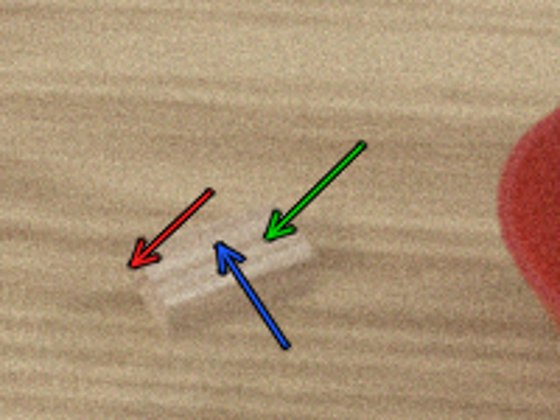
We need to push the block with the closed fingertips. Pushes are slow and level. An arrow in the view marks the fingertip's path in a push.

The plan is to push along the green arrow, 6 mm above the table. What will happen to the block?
It slides along with almost no turn.
